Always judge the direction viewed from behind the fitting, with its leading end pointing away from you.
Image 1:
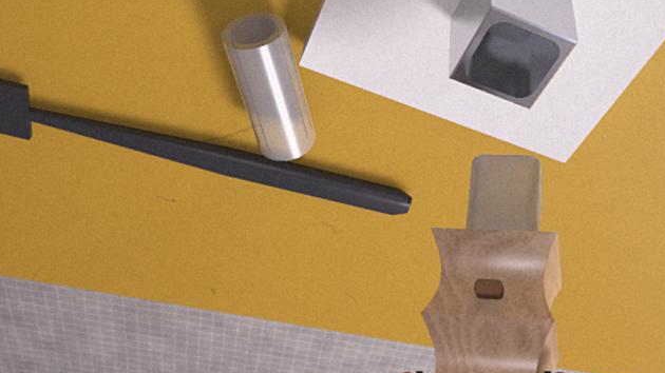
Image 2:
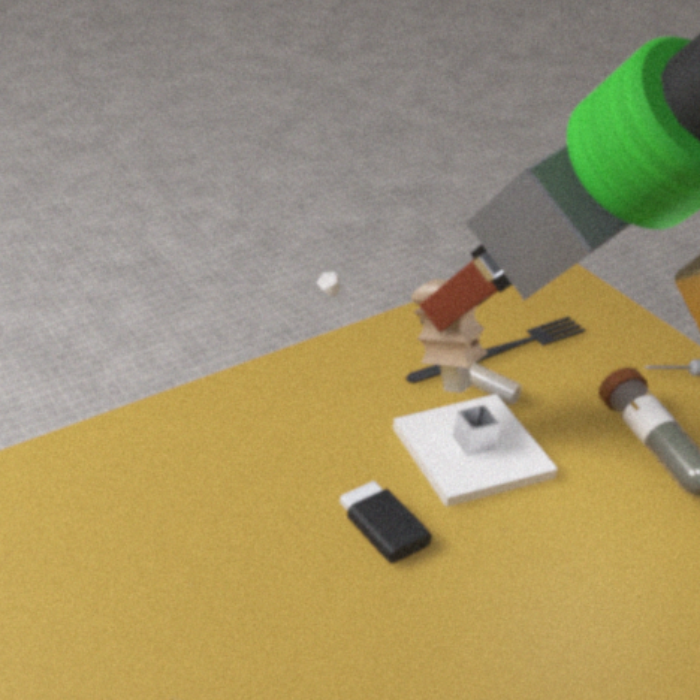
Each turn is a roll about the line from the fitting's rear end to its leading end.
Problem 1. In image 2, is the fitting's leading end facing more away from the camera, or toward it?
away
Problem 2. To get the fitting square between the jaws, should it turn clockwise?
yes
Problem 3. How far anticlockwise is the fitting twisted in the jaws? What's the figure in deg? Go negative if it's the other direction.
10
